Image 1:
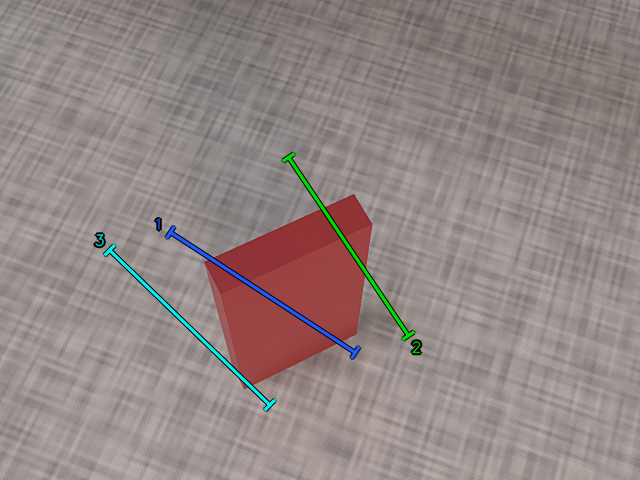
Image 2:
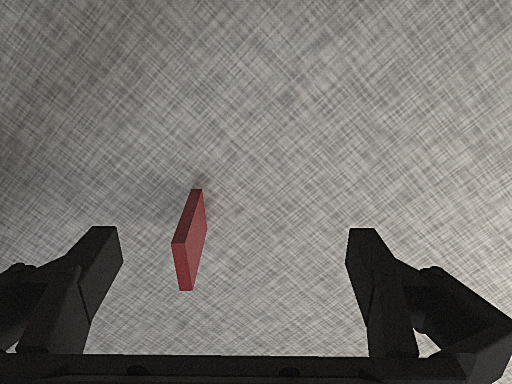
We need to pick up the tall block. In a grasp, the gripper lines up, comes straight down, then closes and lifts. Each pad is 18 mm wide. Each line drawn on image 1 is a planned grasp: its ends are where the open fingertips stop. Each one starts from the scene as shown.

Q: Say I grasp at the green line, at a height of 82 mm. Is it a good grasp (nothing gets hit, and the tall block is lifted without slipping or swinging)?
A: Yes

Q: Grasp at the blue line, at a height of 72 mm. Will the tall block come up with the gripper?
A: Yes
